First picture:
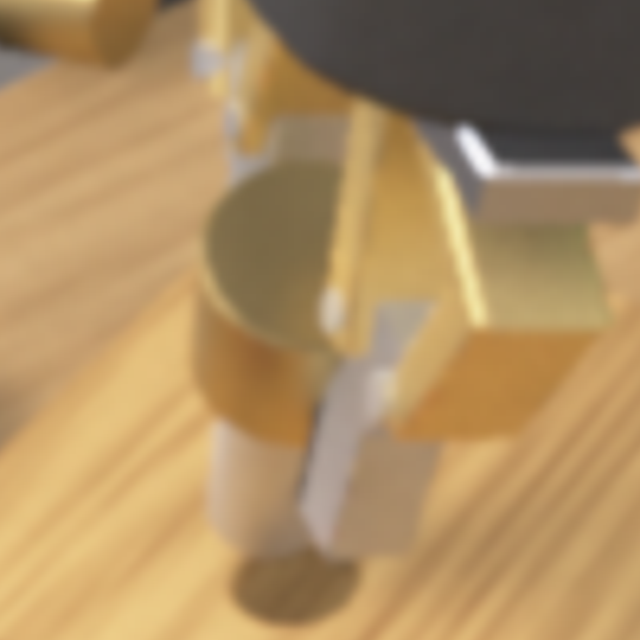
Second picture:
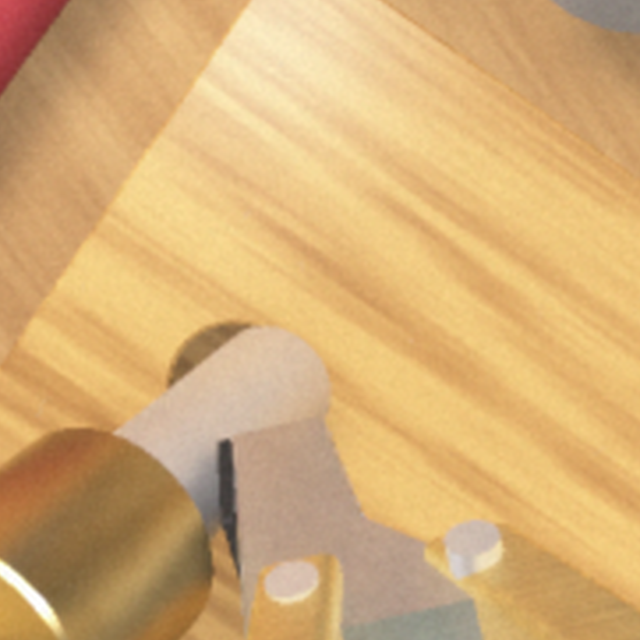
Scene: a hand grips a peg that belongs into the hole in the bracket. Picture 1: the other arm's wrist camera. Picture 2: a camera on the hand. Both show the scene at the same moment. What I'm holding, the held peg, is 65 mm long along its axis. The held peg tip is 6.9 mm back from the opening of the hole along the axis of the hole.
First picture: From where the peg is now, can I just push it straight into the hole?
No. Swing the peg's rear end 7 degrees left and 25 degrees away from the camera, pivoting on its tip. Move the peg 2.8 mm right and 6.2 mm towards the camera. Then slide it straight in.
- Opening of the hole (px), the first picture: [295, 580]
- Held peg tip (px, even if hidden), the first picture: [265, 511]
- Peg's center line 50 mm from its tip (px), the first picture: [299, 320]
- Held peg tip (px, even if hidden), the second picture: [280, 377]
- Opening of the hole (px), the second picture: [233, 386]
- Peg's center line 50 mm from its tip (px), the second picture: [62, 577]
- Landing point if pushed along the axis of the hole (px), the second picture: [280, 364]
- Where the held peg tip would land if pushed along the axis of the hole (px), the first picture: [270, 551]
